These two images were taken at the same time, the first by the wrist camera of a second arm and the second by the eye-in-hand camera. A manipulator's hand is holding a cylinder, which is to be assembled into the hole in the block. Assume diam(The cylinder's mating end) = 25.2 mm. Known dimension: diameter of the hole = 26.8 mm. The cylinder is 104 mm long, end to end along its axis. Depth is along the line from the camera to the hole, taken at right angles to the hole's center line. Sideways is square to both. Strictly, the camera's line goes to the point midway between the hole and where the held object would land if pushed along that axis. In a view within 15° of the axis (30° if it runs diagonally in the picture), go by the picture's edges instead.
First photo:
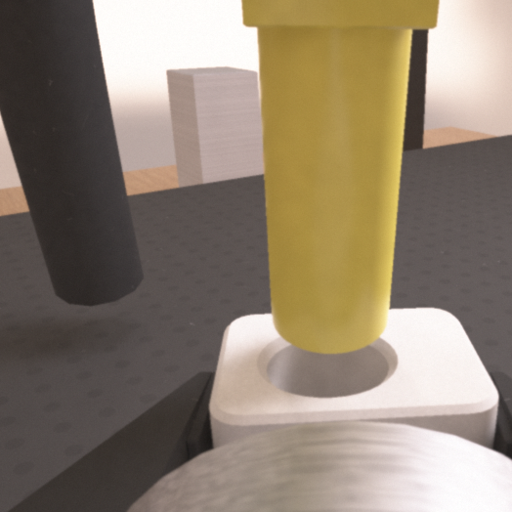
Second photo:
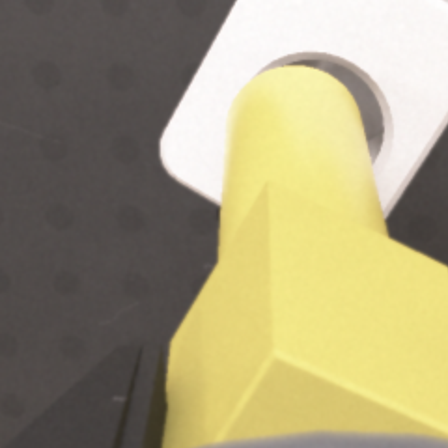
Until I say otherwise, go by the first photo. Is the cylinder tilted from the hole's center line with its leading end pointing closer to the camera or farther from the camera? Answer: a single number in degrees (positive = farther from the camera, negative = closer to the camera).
12.0
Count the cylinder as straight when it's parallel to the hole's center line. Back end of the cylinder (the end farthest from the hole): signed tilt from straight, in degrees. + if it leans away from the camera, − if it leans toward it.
-12.0°
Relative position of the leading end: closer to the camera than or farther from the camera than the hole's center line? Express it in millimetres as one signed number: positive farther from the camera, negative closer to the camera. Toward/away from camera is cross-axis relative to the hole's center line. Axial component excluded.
3.3
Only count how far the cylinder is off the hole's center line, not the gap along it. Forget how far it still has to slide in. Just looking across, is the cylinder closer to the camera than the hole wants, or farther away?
farther away
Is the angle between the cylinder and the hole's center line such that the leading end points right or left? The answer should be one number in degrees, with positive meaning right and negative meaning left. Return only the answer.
-1.3
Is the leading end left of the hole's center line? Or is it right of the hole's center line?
right
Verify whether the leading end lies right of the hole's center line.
yes
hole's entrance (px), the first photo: (327, 358)
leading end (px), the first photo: (330, 315)
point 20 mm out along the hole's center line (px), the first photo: (326, 273)
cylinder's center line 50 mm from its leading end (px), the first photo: (333, 85)
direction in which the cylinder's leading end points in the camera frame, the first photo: [-0.03, 0.82, 0.58]
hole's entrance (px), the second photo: (313, 130)
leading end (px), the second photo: (293, 131)
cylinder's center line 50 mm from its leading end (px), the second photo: (304, 259)
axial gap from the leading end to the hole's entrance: 8.9 mm
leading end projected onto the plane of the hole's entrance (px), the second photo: (301, 117)
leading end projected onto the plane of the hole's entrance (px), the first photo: (330, 350)
